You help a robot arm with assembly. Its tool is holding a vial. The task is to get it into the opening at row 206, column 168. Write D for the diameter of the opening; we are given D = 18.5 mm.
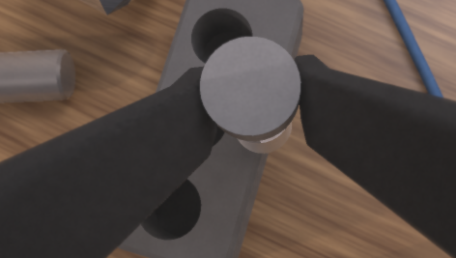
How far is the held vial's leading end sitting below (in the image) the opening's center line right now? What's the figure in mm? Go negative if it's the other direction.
-22.9
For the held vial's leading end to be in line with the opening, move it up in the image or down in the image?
down
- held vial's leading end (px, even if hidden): (263, 124)
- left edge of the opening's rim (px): (136, 206)
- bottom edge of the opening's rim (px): (167, 240)
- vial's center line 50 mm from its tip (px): (252, 92)
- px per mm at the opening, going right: 3.5
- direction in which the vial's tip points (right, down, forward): [0.03, 0.20, 0.98]
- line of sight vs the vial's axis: 8.0 deg
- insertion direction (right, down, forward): [0.03, 0.20, 0.98]
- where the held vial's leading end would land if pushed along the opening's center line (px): (263, 125)
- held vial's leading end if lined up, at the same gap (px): (166, 206)
